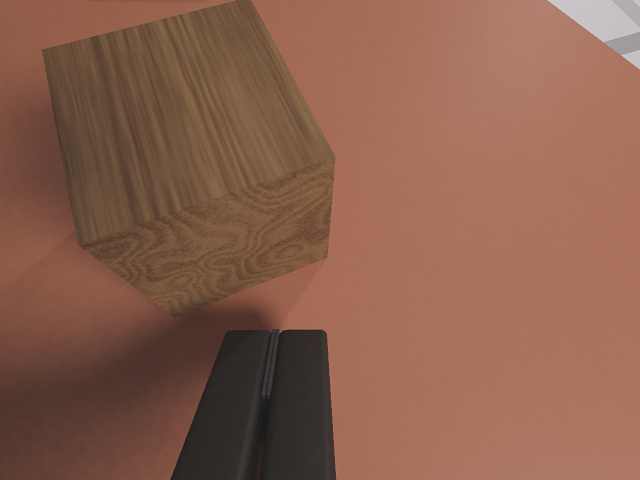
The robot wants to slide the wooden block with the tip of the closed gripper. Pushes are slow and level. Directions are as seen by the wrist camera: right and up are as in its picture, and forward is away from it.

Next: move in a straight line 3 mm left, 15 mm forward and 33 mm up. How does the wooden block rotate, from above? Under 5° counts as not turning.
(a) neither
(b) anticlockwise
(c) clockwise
b

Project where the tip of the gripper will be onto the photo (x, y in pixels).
(272, 234)

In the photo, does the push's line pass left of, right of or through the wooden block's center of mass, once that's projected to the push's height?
Right of it
